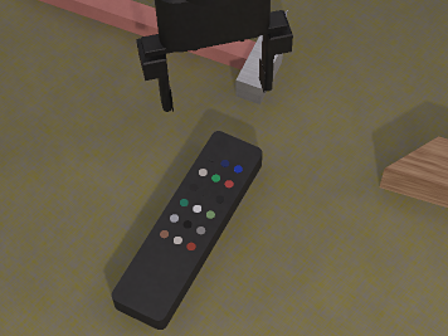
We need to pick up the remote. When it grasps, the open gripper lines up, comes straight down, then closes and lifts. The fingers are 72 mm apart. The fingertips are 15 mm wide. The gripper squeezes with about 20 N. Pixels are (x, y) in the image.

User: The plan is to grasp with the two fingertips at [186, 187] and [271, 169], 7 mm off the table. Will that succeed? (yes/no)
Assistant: no
